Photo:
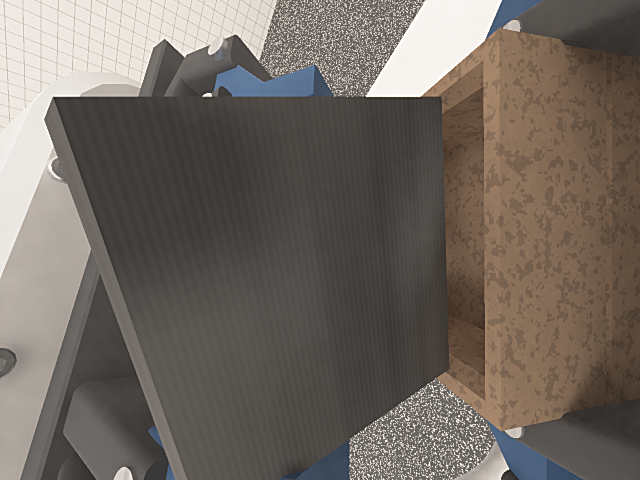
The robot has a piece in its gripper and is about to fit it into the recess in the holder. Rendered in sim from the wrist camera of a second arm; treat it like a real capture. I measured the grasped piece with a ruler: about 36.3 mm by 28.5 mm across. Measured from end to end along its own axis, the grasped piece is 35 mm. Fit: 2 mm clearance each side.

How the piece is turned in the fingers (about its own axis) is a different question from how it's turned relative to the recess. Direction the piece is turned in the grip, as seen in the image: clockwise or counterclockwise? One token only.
clockwise

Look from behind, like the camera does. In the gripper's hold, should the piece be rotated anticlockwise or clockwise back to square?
It should be rotated anticlockwise by 24.9 degrees.

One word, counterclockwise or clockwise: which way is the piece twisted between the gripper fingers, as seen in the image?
clockwise

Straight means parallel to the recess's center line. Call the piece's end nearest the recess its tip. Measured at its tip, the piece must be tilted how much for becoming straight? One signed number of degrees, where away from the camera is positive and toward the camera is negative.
-14.7°

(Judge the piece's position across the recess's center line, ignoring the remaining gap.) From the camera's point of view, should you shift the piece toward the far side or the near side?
The far side

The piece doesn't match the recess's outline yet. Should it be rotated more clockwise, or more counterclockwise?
It should be rotated more counterclockwise.

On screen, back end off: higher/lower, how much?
Lower, 12.5°

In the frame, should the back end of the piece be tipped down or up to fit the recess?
up

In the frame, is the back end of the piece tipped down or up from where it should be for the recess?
down
